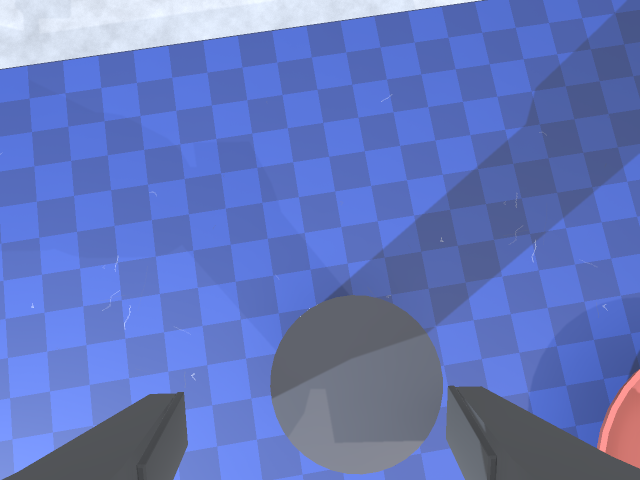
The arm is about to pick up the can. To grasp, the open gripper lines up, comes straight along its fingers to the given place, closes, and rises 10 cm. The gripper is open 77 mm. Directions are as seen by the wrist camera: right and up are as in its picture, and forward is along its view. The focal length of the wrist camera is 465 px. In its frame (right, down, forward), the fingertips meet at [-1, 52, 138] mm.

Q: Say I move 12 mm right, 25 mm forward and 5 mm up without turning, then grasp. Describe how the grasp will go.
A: It's held firmly, and lifts cleanly.

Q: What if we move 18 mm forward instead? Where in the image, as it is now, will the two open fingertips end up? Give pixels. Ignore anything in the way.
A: [201, 396] and [431, 390]

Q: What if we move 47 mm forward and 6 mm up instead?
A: [220, 358] and [414, 354]
